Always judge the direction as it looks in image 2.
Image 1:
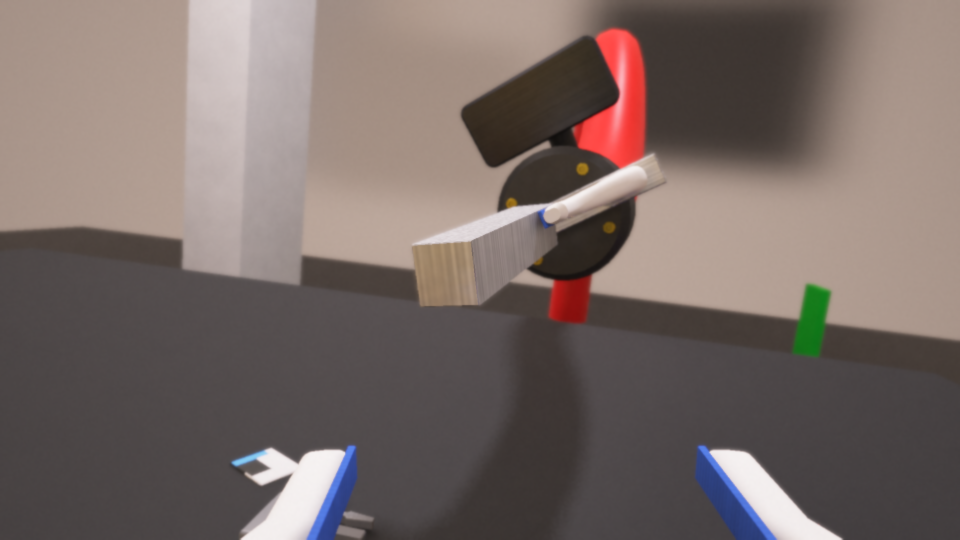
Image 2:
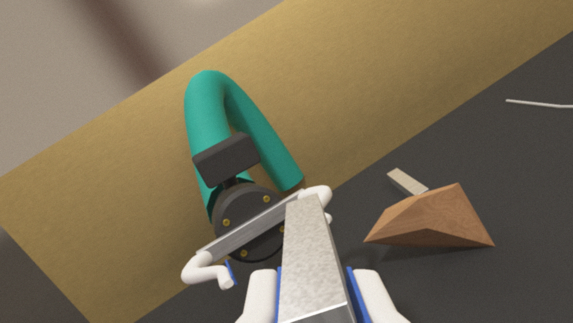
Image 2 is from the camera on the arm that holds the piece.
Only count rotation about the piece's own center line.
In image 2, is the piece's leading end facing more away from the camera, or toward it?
away
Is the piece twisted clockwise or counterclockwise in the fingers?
counterclockwise
